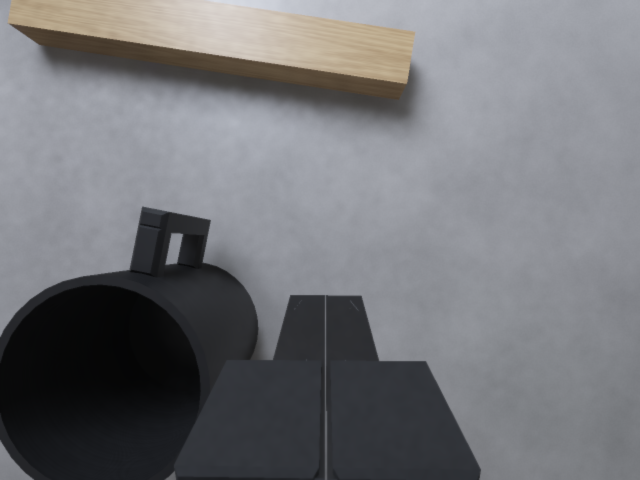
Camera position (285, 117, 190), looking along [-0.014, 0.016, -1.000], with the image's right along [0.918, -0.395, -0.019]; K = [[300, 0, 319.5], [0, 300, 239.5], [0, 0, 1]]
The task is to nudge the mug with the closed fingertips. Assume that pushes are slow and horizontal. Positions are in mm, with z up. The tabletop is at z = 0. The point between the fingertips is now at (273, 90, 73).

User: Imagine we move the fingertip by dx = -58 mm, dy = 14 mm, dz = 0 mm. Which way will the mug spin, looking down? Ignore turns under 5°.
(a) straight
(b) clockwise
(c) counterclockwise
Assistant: a
